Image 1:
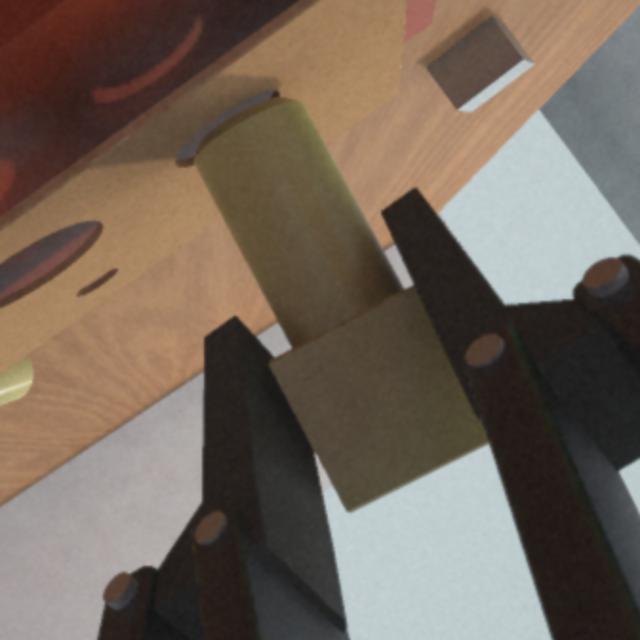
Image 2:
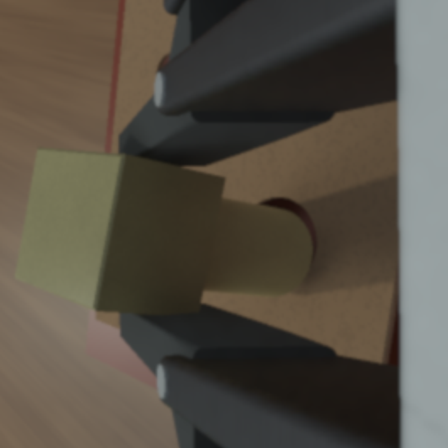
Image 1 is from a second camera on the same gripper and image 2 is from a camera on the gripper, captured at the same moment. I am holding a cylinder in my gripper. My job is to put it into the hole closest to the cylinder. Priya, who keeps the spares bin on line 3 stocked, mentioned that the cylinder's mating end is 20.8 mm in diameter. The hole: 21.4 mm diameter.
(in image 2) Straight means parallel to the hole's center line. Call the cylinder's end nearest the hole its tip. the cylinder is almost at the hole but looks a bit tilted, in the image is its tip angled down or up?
its tip is angled down.
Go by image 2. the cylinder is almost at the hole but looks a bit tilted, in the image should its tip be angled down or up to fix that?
its tip should be angled up.
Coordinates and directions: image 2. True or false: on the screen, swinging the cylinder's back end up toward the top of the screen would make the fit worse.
True
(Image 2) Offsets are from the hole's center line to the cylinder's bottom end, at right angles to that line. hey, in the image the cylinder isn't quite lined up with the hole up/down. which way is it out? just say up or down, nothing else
down
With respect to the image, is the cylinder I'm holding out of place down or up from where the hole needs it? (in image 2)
down
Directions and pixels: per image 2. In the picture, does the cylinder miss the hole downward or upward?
It misses downward in the picture.
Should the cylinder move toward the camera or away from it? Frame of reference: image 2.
away
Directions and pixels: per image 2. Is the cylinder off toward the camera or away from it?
toward
